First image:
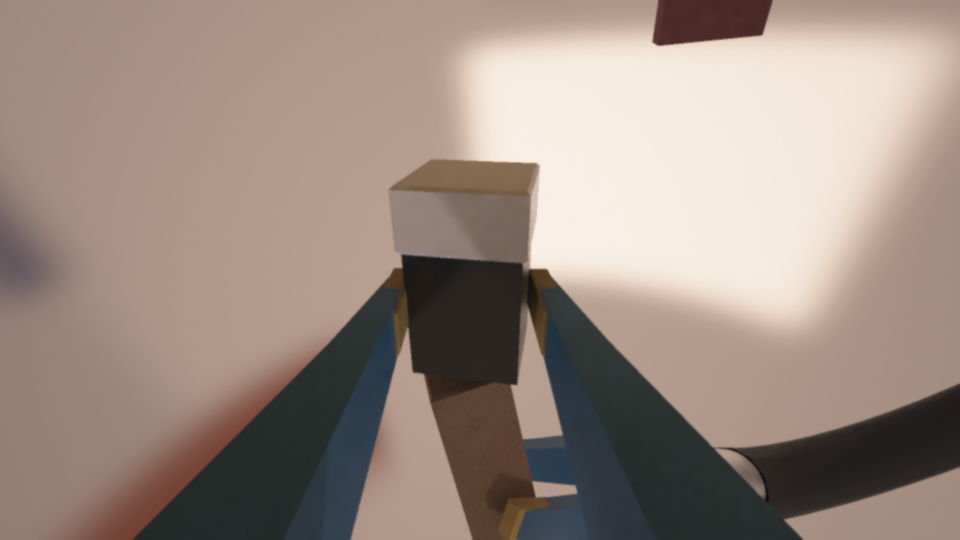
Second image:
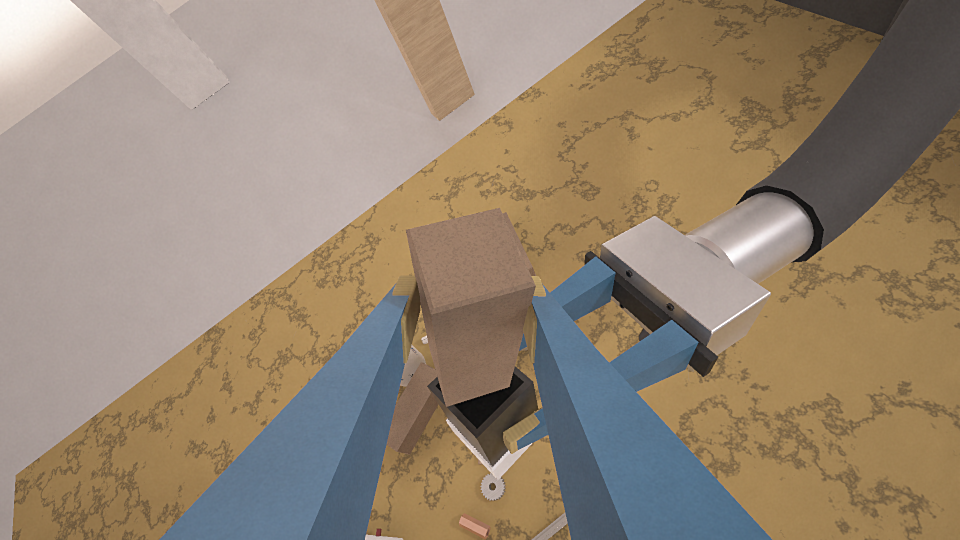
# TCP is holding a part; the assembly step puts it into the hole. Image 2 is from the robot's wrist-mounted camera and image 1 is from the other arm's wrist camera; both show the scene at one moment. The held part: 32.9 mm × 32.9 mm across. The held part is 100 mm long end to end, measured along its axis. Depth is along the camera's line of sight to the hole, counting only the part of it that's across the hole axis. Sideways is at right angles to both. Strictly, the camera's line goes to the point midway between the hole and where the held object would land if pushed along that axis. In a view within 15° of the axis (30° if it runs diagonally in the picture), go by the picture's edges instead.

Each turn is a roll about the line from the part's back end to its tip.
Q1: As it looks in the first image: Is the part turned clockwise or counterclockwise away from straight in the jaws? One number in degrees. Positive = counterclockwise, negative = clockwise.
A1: -18
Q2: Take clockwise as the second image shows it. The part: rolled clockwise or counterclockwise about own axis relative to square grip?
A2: Counterclockwise
